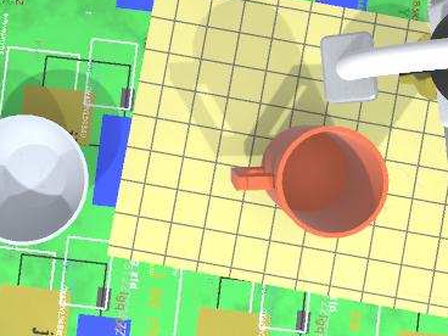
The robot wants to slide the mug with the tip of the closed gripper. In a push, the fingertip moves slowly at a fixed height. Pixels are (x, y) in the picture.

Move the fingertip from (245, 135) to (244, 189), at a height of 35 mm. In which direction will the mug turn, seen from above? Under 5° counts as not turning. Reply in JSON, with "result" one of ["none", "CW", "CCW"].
{"result": "CCW"}
